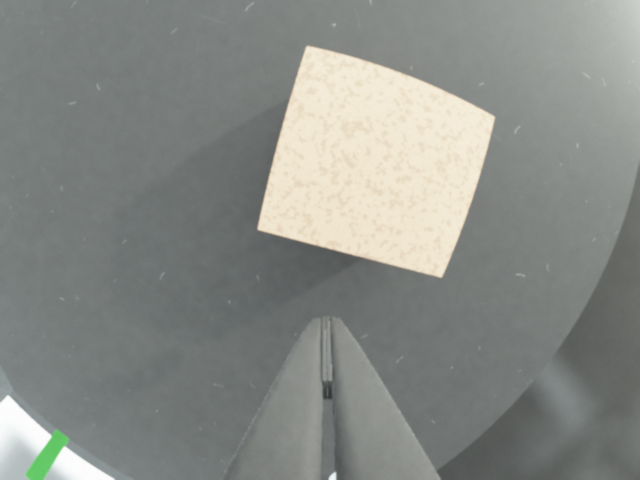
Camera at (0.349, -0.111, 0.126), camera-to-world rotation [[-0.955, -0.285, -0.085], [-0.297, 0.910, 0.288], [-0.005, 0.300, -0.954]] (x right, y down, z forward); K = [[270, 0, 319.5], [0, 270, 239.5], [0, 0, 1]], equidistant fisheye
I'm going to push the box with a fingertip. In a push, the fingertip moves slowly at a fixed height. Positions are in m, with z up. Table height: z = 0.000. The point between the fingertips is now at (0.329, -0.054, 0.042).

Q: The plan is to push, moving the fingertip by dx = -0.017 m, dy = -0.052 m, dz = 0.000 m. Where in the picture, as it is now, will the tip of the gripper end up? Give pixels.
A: (421, 209)

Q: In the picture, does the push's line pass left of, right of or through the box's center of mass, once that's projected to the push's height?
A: Right of it

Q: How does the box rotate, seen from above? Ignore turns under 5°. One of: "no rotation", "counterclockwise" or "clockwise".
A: counterclockwise

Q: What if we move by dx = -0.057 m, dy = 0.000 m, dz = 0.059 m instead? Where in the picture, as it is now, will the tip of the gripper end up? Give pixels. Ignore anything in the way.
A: (509, 461)

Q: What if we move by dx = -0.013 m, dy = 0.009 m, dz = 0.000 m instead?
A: (349, 350)

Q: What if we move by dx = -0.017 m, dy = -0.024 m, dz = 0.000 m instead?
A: (391, 282)
